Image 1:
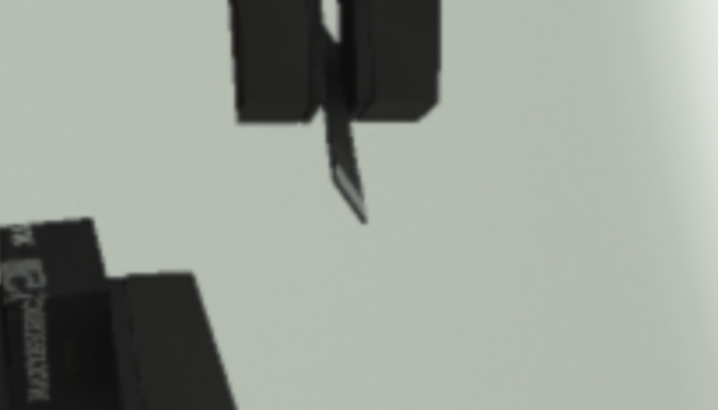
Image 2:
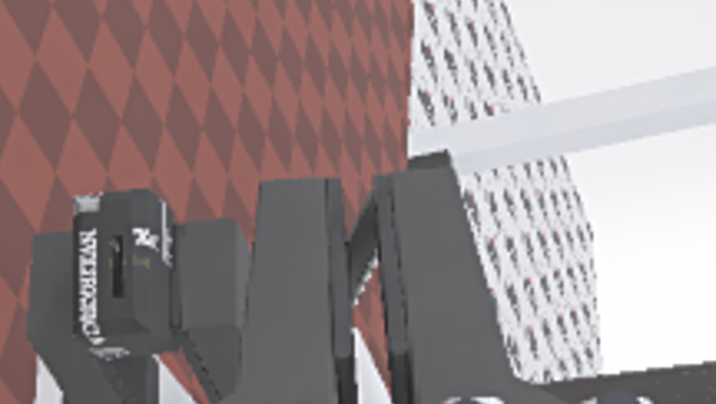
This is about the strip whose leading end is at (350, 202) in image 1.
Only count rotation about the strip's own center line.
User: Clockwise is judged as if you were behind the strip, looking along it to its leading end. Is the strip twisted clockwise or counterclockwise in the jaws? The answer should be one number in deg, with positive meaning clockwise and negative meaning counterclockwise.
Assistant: 31
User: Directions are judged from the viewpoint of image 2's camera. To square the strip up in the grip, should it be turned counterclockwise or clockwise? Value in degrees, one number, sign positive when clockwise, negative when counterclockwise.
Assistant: -31
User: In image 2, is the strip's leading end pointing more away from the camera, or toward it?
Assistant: away
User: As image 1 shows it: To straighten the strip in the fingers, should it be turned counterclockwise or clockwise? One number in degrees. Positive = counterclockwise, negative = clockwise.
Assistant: -31
